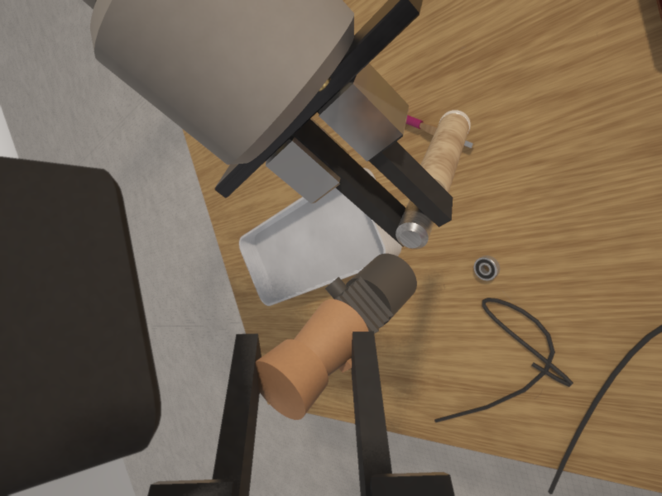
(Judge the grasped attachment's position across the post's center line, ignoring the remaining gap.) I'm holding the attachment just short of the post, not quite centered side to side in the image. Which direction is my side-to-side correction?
Rightward.
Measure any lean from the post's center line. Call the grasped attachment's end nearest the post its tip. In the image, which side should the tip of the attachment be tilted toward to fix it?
Left
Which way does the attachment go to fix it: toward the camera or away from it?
Toward the camera, 2.6 mm.
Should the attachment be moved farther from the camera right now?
No
